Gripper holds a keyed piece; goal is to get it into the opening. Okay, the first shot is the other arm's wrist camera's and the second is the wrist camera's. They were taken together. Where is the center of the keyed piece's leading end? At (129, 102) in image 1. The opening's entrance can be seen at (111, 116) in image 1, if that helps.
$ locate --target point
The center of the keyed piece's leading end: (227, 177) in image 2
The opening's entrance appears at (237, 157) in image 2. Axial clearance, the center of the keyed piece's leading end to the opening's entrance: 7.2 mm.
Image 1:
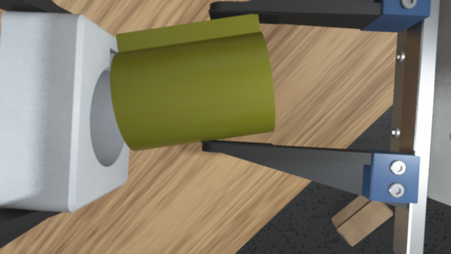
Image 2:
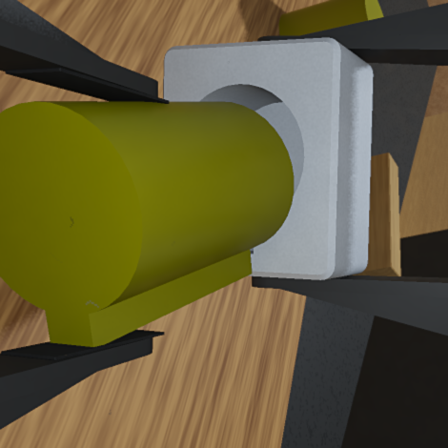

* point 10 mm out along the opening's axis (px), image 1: (136, 118)
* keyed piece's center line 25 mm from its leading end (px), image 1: (192, 93)
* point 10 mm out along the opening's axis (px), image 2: (215, 152)
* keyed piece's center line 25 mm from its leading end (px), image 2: (162, 190)
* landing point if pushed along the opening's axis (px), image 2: (242, 179)
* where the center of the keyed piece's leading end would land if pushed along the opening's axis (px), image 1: (111, 101)

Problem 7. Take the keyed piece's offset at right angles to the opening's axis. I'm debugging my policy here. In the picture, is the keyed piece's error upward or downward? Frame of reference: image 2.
Downward

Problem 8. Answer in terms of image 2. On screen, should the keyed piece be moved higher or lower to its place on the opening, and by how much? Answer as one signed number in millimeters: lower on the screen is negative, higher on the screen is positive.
+5.8 mm

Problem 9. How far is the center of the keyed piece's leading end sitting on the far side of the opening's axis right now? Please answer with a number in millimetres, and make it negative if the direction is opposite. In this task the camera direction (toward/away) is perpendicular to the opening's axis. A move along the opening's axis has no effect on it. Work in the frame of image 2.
-2.5

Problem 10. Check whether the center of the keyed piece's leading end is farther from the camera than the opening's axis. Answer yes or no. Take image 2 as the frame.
no

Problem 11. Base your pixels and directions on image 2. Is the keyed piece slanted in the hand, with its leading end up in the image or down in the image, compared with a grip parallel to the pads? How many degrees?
11° up

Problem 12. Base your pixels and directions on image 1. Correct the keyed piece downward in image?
Yes

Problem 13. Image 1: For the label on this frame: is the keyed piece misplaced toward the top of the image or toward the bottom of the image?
Top
